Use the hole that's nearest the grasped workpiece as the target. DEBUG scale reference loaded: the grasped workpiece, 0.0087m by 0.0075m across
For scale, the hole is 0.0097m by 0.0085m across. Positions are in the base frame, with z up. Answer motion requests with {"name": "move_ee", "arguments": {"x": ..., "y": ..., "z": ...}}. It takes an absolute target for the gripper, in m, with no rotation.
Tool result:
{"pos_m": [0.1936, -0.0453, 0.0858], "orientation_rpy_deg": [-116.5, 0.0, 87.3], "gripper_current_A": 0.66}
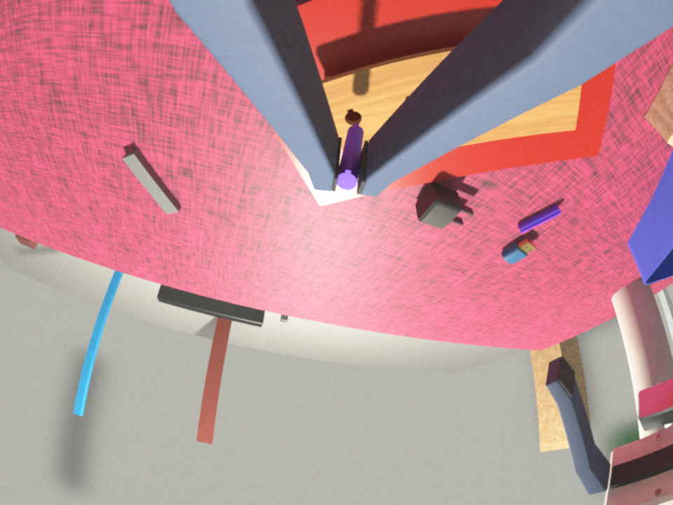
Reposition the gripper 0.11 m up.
{"name": "move_ee", "arguments": {"x": 0.1936, "y": -0.0453, "z": 0.1958}}

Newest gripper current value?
0.66 A

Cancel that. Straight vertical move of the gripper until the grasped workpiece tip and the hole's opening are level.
{"name": "move_ee", "arguments": {"x": 0.1936, "y": -0.0453, "z": 0.0717}}
